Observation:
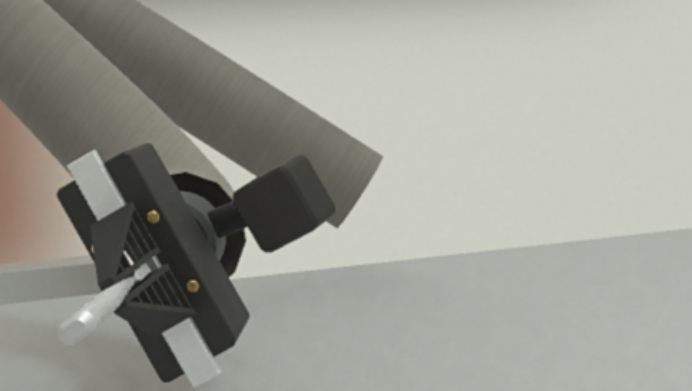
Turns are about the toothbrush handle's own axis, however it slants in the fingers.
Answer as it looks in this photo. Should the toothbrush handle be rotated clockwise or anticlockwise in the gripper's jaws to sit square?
clockwise
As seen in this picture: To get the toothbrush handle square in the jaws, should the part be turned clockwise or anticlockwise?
clockwise
